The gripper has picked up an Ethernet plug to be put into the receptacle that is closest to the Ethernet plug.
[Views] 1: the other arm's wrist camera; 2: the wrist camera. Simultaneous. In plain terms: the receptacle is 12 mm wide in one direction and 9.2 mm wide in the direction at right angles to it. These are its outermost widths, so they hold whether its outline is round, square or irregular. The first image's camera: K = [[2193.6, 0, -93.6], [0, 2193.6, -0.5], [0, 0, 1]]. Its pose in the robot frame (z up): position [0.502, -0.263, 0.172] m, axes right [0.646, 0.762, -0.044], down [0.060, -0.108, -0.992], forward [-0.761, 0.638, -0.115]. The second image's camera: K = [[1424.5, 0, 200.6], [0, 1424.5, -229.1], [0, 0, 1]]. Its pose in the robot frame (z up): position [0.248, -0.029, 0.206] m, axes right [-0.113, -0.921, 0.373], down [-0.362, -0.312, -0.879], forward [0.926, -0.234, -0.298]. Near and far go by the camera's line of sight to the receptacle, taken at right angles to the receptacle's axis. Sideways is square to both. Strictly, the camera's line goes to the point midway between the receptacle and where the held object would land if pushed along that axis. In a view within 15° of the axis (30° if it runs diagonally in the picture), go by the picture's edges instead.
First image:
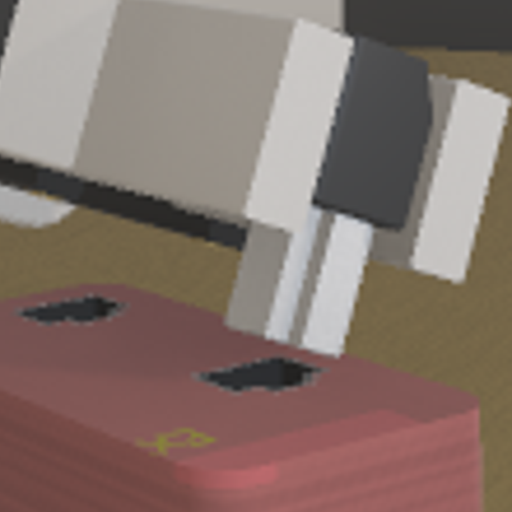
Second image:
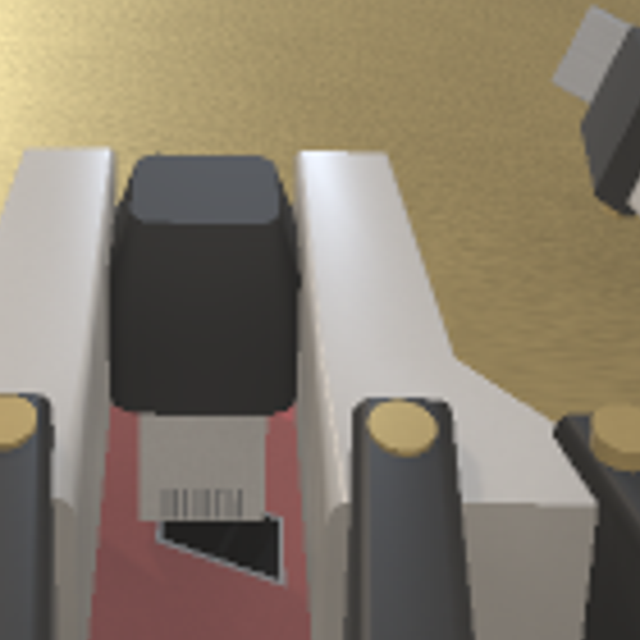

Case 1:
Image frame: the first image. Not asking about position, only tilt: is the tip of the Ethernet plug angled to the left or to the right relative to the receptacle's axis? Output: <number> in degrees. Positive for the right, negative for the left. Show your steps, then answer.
Tip at [281, 342]
30 mm back along its center line: [352, 78]
If it were straight, that would be at [275, 70]
The difference has a component of 78.5 px to the right
At about 9.32 px/mm, that's 78.5 / 9.32 = 8.4 mm
Its back end leans asin(8.4 / 30) = 16° that way, so its tip points to the left
Answer: -16
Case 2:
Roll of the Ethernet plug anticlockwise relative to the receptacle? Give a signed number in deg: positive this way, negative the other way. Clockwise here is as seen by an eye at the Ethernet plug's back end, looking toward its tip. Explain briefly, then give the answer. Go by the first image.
Across its tip, its midline runs from [243, 332] to [318, 351]
Matched to the receptacle, that would run from [242, 331] to [319, 352]
So it's rolled about 2° anticlockwise
Answer: 2
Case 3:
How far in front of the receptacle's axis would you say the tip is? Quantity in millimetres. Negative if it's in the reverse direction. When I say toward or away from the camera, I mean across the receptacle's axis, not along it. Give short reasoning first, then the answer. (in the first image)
The first image: tip at [281, 342], receptacle at [258, 374]
The second image: tip at [201, 495], receptacle at [221, 529]
Let g be the gap along the axis, d the offset away from the first image's camera, and s the offset to the right in the first image
s ≈ 2.5 mm
In the first image it looks 3.5 mm out along the axis: 0.96 g + 0.28 d = 3.5
In the second image it looks 1.5 mm out along the axis: 0.74 g - 0.63 d + 0.23 s = 1.5
Solving: g = 3.0 mm, d = 2.1 mm
Answer: -2.1
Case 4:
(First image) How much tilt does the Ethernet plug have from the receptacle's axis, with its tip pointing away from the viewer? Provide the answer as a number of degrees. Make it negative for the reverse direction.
-14
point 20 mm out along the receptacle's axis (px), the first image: [254, 193]
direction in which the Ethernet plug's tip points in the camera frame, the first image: [-0.27, 0.96, -0.08]
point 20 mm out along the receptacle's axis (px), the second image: [303, 372]
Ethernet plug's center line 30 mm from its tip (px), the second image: [204, 225]
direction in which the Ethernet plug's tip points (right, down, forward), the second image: [-0.01, 0.95, 0.31]
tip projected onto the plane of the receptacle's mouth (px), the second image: [189, 517]
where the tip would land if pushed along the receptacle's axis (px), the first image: [282, 368]
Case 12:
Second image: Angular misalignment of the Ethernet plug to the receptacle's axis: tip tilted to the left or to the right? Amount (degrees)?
right, 20°
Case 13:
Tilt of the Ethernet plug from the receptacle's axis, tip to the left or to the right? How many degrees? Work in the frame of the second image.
right, 20°
